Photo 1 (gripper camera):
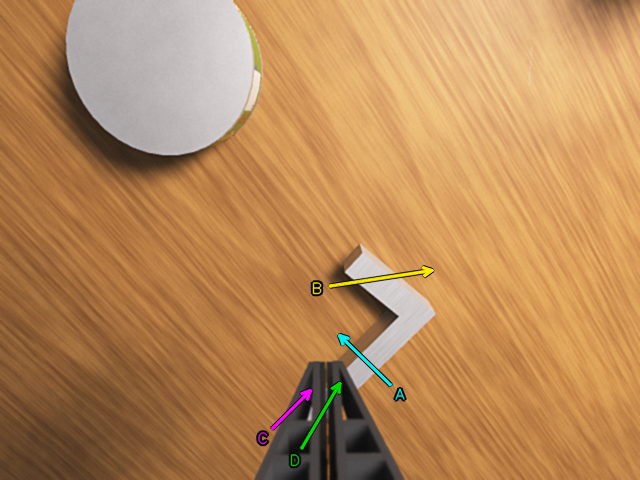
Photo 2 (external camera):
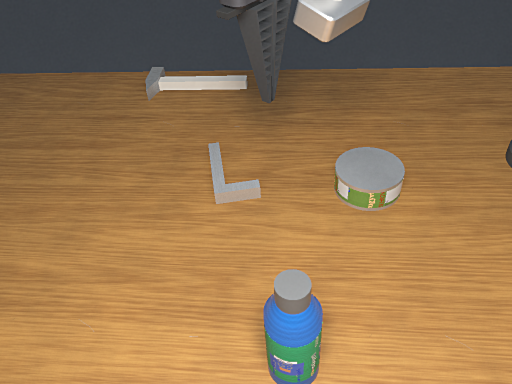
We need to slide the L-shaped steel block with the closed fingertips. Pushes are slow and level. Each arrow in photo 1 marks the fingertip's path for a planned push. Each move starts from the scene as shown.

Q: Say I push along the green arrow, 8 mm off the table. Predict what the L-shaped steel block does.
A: It slides along with almost no turn.

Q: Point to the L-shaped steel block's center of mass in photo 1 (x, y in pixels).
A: (367, 336)

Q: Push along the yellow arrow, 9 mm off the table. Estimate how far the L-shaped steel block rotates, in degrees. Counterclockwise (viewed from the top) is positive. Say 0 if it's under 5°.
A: -44

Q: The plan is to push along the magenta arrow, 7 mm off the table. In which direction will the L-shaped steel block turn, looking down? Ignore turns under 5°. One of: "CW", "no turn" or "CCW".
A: no turn
